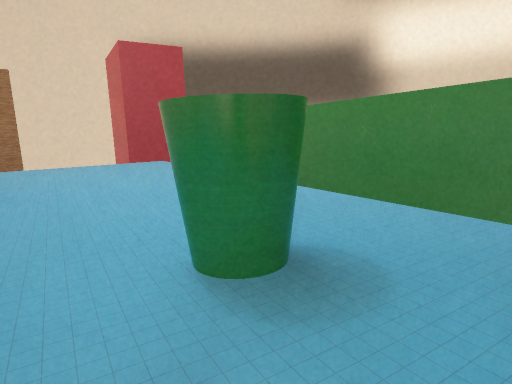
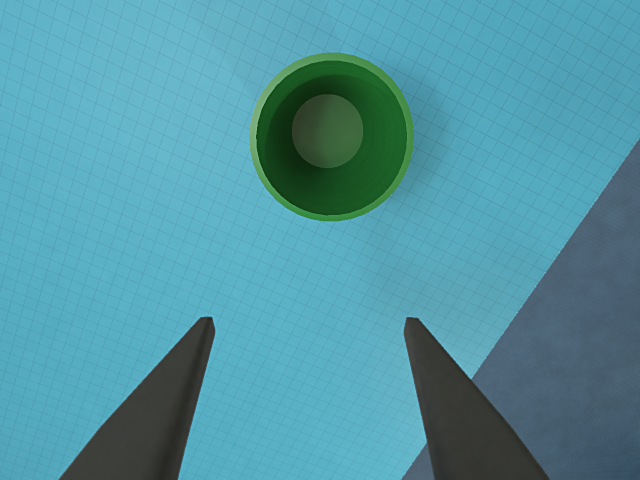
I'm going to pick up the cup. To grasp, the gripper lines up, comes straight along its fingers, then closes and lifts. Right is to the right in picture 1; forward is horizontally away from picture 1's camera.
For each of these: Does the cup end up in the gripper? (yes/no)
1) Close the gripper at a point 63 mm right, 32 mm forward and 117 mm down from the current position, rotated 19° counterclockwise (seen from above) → yes
